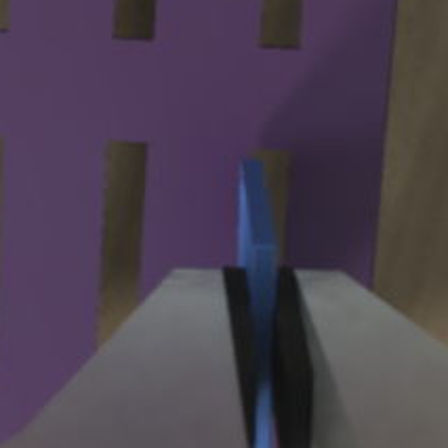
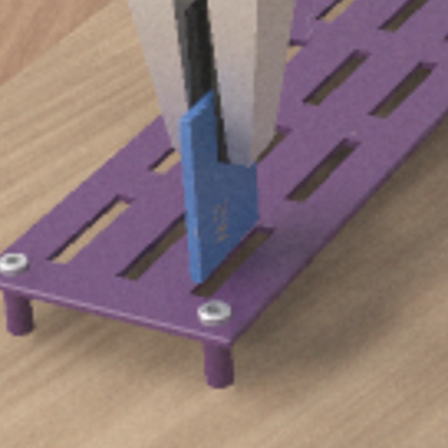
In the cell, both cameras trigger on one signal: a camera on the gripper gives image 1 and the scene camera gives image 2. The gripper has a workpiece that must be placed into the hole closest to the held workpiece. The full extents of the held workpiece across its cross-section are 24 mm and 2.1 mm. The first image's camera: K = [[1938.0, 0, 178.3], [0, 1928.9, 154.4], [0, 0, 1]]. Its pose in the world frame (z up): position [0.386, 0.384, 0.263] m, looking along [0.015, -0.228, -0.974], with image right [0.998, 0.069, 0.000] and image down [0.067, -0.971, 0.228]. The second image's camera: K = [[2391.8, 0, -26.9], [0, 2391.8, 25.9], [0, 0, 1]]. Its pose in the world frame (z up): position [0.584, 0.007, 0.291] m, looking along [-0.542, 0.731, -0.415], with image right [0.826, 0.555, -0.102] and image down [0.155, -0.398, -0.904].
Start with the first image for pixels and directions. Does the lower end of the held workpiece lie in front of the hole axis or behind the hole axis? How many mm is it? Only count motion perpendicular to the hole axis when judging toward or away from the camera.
0.6 mm in front
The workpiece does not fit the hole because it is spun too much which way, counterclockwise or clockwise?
counterclockwise
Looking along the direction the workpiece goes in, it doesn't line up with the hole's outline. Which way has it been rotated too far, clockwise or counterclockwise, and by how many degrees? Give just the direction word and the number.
counterclockwise 2
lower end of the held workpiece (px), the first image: [248, 272]
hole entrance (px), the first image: [262, 272]
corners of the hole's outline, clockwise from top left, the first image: [251, 148], [292, 151], [273, 391], [234, 389]
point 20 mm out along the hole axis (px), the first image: [271, 333]
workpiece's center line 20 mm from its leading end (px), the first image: [255, 334]
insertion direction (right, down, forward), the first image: [0.00, -0.23, 0.97]
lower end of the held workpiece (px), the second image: [226, 250]
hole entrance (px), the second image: [233, 260]
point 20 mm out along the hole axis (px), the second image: [226, 162]
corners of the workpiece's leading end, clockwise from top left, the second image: [249, 218], [259, 220], [201, 284], [190, 282]
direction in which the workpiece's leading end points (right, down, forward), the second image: [0.10, 0.90, 0.41]
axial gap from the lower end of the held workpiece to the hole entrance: 1.6 mm
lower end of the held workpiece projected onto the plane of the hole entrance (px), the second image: [226, 258]
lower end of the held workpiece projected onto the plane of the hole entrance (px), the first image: [247, 268]
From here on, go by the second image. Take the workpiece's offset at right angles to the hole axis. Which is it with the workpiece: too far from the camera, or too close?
Too far from the camera, 1.1 mm.
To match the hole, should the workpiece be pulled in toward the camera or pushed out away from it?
Pulled in
